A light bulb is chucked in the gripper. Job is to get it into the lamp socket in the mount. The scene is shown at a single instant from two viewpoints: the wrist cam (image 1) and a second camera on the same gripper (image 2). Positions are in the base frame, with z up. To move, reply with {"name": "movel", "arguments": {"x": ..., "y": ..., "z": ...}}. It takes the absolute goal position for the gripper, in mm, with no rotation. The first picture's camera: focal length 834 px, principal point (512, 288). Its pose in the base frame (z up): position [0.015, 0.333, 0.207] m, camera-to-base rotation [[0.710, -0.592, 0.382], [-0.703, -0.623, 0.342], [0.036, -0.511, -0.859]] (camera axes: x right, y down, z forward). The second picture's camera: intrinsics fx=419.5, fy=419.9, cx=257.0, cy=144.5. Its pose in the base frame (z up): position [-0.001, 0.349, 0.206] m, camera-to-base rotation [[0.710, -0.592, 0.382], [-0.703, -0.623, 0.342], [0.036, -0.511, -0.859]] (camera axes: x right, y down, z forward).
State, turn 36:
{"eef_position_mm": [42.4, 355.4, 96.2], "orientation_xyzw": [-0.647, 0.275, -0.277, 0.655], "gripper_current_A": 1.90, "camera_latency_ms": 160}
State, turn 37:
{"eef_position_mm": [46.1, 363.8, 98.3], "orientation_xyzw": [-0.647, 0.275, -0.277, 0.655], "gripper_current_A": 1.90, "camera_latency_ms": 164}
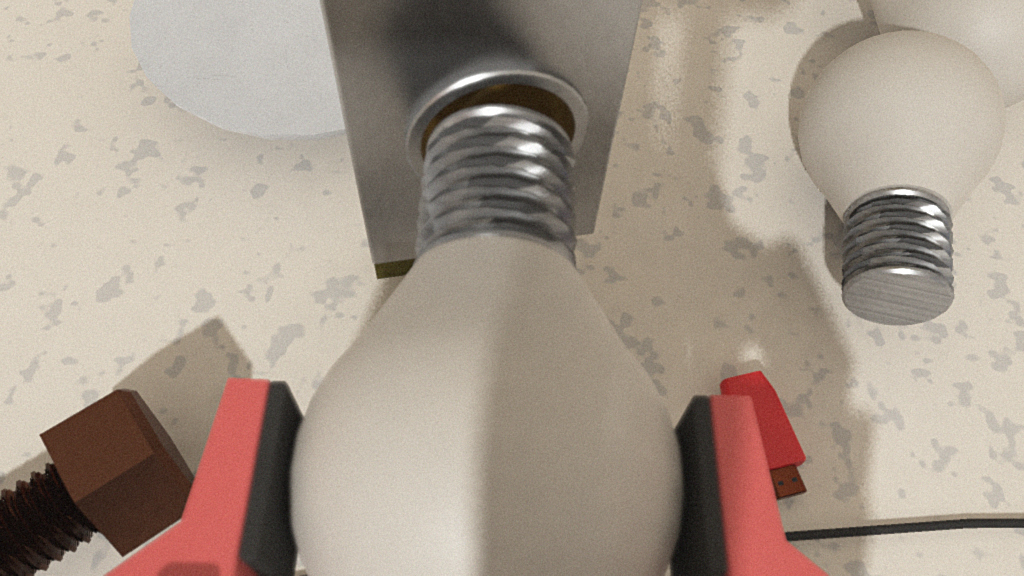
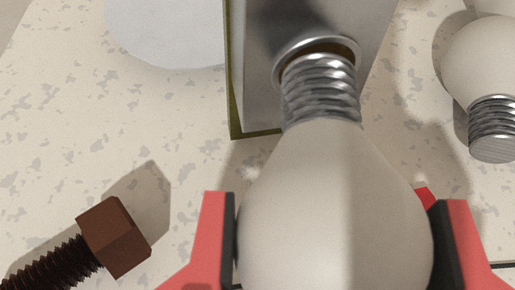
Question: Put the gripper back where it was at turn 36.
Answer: {"name": "movel", "arguments": {"x": 42.4, "y": 355.4, "z": 96.2}}
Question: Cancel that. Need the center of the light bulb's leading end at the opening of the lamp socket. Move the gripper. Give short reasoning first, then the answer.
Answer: Now at [46.1, 363.8, 98.3]
Move by [1.7, 2.0, -0.2]
x: 46.1 + 1.7 = 47.8
y: 363.8 + 2.0 = 365.8
z: 98.3 - 0.2 = 98.1
Final answer: {"name": "movel", "arguments": {"x": 47.8, "y": 365.8, "z": 98.1}}
